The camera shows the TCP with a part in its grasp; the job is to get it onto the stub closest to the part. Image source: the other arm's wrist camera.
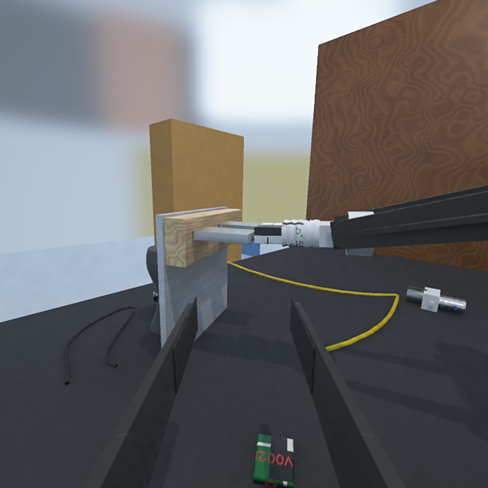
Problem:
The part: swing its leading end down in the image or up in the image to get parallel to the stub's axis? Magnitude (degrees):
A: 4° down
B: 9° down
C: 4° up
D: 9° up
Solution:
C

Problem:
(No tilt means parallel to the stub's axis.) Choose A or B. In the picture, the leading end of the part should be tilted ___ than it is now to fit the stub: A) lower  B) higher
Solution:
B

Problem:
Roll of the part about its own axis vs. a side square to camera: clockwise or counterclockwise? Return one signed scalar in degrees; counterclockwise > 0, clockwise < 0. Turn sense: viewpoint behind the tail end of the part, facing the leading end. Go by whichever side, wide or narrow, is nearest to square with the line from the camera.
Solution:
8

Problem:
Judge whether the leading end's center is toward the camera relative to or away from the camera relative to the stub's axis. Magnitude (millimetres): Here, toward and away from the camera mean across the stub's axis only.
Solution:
Can't tell exactly from this view: probably between 2.0 mm toward and 10.0 mm away. I'd look again from closer, or from another side.

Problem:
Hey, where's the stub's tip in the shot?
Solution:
(255, 237)

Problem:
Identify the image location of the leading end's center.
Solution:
(259, 232)

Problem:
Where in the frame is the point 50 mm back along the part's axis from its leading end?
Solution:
(329, 233)

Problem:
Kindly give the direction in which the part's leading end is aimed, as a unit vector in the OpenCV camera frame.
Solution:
[-0.96, -0.02, 0.29]

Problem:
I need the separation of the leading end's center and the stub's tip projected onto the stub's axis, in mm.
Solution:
1.7 mm

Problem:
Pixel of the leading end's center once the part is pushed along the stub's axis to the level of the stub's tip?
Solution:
(257, 232)

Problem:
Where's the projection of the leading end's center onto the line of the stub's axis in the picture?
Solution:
(257, 237)

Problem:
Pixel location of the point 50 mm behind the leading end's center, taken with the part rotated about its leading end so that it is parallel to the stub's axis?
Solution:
(329, 237)
